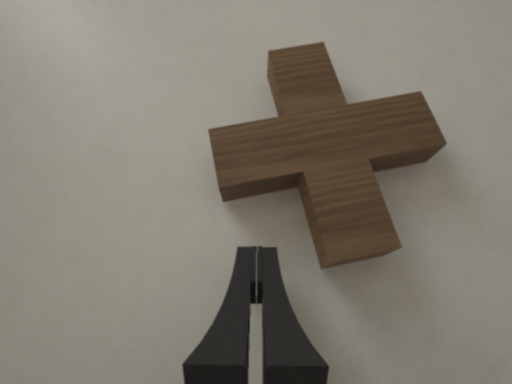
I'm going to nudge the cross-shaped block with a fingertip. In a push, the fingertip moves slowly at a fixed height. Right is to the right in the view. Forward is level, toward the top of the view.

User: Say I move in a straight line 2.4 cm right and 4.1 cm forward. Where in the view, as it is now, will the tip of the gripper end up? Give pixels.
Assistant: (309, 163)

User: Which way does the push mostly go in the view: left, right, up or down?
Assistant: up

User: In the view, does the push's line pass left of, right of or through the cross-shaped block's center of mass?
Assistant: Through it

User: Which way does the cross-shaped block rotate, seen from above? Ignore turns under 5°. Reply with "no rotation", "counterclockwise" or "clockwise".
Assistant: no rotation
